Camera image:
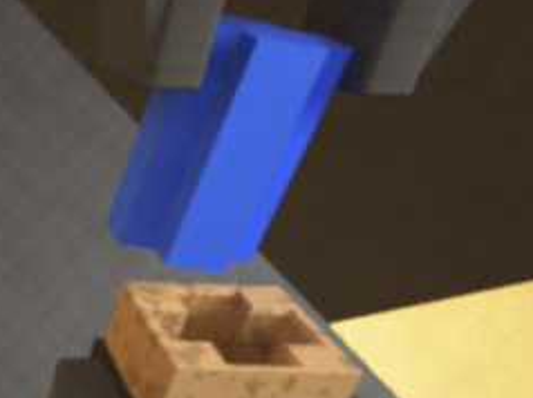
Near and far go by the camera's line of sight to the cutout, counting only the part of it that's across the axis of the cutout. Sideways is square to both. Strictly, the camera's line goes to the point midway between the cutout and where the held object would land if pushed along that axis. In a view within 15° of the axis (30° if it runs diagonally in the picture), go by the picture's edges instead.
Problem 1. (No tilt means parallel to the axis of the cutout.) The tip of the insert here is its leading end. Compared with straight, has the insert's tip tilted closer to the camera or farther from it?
Closer to the camera.

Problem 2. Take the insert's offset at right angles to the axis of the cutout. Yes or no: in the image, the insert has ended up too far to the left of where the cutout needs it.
Yes

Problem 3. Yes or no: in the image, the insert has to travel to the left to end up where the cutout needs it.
No

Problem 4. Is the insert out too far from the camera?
Yes

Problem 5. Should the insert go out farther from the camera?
No

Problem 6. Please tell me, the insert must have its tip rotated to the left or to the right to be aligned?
To the right.
